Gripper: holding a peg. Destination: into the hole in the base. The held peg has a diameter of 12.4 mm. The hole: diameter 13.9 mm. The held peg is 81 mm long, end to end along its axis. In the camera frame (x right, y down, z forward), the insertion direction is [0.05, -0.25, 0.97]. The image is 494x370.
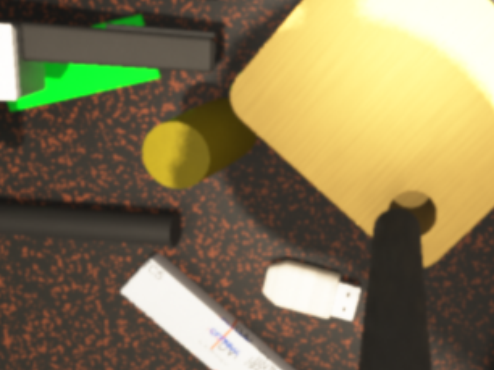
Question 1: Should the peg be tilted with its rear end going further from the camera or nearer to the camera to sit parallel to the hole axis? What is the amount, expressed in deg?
nearer, 5°
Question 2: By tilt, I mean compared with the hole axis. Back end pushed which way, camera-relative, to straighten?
Toward the camera.
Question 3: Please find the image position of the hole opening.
[412, 214]
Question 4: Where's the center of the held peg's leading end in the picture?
[396, 230]
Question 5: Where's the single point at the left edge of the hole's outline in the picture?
[387, 214]
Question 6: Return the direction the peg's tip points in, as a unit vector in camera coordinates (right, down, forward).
[0.05, -0.34, 0.94]
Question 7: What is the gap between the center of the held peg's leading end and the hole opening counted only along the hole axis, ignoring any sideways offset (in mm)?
10.3 mm
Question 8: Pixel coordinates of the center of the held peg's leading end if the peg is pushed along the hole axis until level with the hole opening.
[397, 217]
